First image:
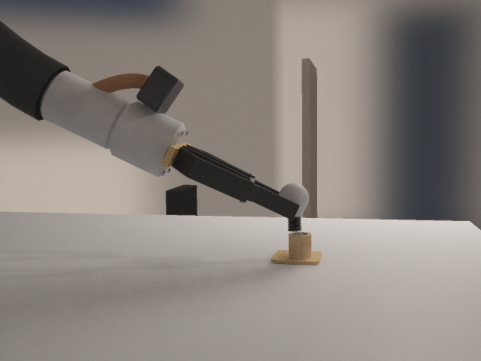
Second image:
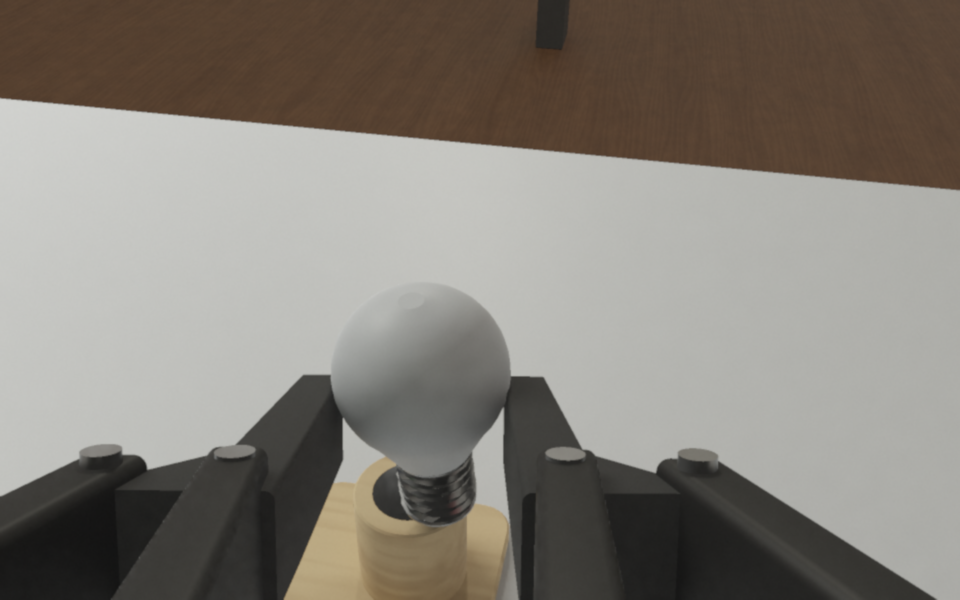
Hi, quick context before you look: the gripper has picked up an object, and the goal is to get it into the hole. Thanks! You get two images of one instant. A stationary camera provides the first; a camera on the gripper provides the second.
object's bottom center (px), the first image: [294, 230]
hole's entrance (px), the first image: [299, 233]
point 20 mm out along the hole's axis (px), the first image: [299, 213]
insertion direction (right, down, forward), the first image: [0.01, 1.00, 0.10]
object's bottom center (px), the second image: [439, 498]
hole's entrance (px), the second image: [410, 491]
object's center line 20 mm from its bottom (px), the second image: [428, 420]
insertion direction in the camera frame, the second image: [-0.02, 0.81, 0.58]
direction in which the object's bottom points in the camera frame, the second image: [0.07, 0.79, 0.60]
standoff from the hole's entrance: 4 mm
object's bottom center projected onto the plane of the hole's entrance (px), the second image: [440, 513]
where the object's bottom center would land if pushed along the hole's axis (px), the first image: [294, 235]
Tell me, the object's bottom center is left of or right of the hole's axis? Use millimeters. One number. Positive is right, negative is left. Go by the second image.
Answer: +5
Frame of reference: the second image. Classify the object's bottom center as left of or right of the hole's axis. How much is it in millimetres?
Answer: 5 mm right
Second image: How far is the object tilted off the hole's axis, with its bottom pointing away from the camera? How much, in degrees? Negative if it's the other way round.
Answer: +1
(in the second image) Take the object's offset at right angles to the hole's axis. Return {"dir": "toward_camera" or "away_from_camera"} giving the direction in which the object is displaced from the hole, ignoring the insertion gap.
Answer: {"dir": "toward_camera"}
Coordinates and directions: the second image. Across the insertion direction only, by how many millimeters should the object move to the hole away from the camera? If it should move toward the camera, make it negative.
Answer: +6 mm
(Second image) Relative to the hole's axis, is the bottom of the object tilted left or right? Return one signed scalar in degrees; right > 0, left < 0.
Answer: +5
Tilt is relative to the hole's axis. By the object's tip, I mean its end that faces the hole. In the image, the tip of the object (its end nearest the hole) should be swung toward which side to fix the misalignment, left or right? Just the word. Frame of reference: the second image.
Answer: left
